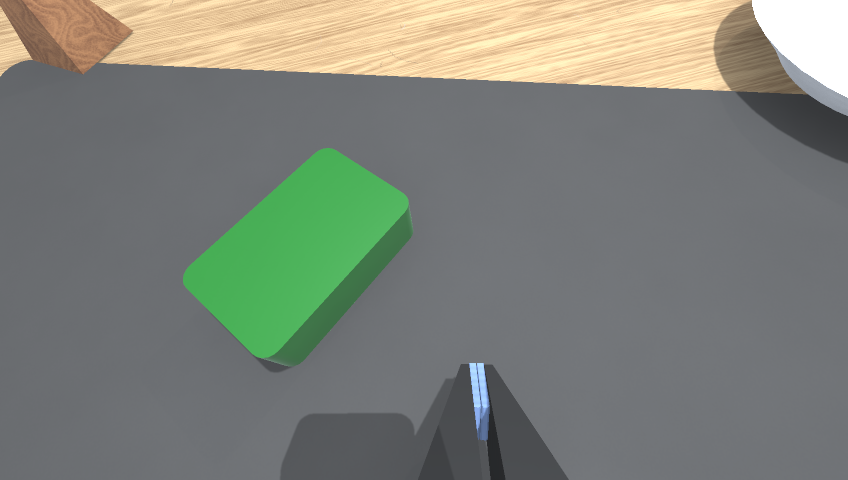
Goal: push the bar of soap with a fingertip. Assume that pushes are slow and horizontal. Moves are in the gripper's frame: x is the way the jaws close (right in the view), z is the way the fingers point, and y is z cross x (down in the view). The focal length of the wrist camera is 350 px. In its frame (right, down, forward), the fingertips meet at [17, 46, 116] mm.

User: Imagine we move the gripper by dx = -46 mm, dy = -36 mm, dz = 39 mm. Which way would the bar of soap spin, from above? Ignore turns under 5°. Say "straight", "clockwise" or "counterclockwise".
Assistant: counterclockwise
